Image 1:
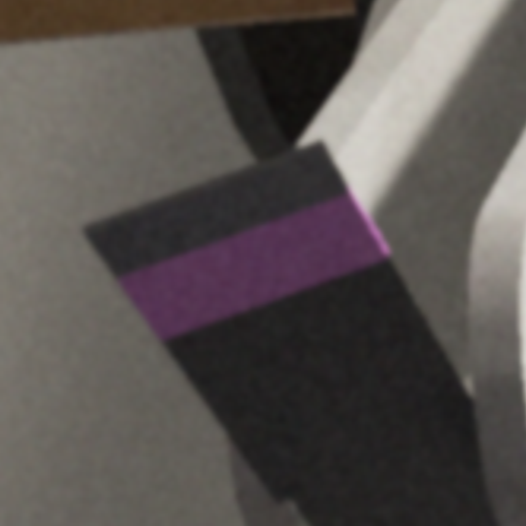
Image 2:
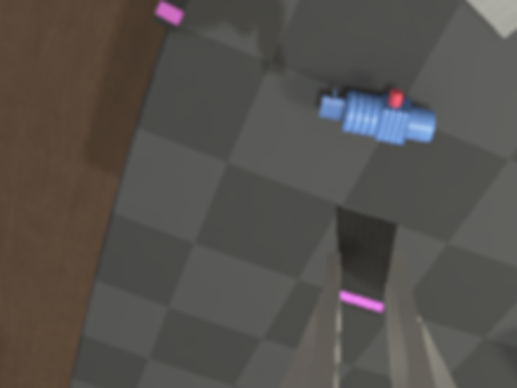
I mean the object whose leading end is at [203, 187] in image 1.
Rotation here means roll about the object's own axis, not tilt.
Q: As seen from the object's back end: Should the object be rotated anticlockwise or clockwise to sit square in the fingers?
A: anticlockwise
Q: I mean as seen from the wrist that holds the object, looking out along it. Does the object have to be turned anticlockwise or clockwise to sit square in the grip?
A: anticlockwise
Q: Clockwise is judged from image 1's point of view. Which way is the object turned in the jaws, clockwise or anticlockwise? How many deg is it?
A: anticlockwise, 17°
